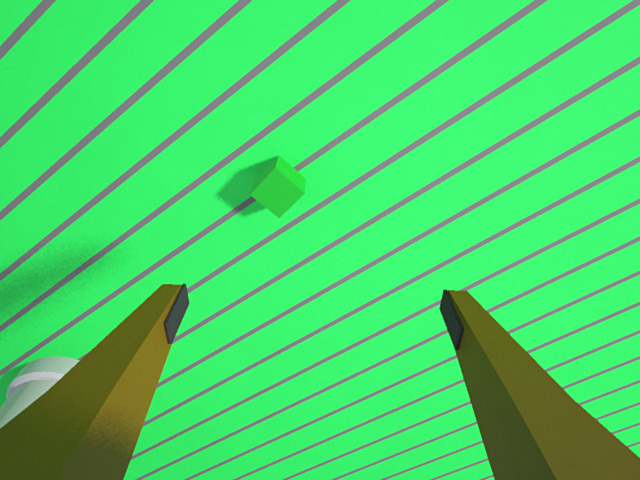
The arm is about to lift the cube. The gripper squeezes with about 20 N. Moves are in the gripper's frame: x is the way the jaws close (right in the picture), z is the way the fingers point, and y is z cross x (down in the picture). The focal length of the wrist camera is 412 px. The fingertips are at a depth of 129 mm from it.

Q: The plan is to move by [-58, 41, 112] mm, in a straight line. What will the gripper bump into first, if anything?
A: Nothing

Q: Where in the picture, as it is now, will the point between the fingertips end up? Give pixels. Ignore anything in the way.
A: [218, 232]

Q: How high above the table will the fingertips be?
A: 43 mm

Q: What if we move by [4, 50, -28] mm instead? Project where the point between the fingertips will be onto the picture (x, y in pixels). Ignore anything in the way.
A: [324, 478]

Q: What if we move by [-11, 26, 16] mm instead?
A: [286, 324]

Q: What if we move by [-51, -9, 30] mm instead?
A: [176, 222]
